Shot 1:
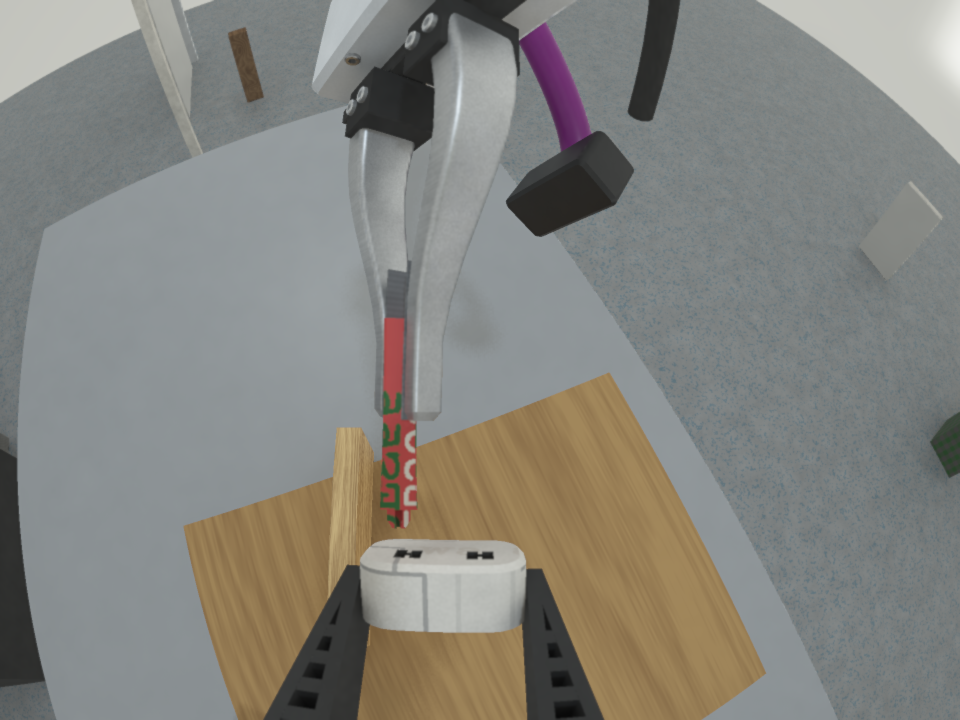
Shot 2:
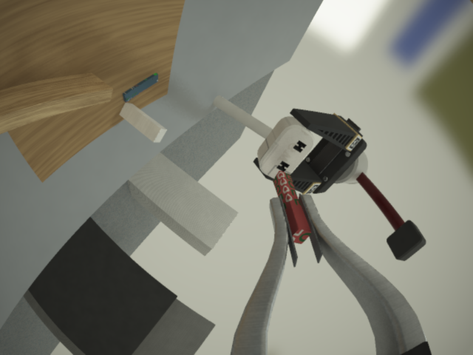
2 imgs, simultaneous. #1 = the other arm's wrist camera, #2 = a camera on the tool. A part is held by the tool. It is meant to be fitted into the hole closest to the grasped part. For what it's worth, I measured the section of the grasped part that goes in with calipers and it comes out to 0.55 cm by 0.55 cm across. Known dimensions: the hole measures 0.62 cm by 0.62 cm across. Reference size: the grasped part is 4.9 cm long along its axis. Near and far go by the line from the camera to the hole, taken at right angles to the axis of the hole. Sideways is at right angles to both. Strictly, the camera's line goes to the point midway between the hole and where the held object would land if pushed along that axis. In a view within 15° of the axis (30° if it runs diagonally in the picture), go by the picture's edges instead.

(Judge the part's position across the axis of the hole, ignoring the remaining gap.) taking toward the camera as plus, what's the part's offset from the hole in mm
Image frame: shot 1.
-2.5 mm

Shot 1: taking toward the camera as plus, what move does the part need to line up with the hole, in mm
+2.5 mm

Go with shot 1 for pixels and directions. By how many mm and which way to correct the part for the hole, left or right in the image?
2.1 mm right

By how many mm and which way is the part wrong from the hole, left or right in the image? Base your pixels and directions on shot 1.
2.1 mm left
